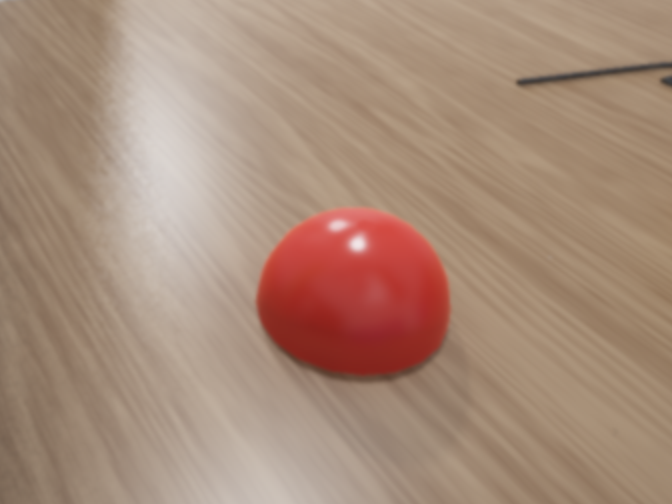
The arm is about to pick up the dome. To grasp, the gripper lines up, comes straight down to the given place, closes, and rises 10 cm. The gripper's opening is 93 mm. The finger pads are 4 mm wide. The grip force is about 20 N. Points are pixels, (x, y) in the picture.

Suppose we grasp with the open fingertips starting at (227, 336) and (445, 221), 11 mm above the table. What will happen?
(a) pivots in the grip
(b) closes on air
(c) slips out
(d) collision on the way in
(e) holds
e
